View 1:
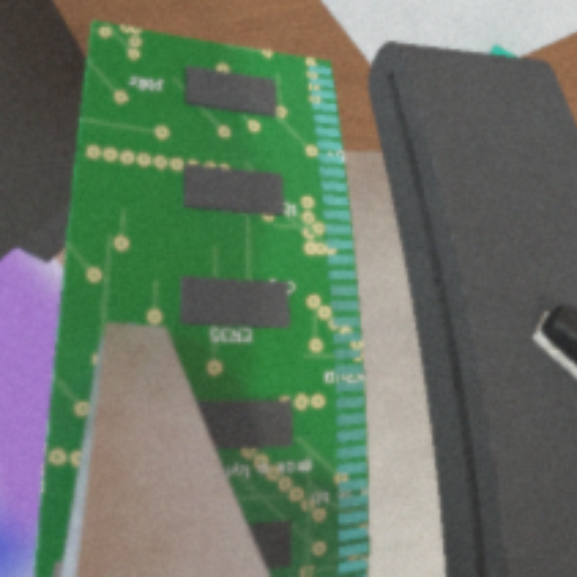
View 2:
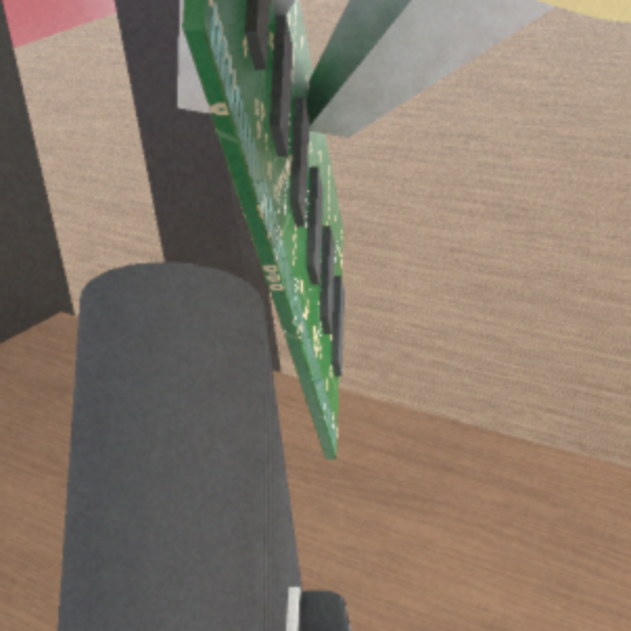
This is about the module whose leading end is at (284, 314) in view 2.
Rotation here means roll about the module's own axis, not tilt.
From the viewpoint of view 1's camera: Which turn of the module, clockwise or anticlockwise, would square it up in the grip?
anticlockwise
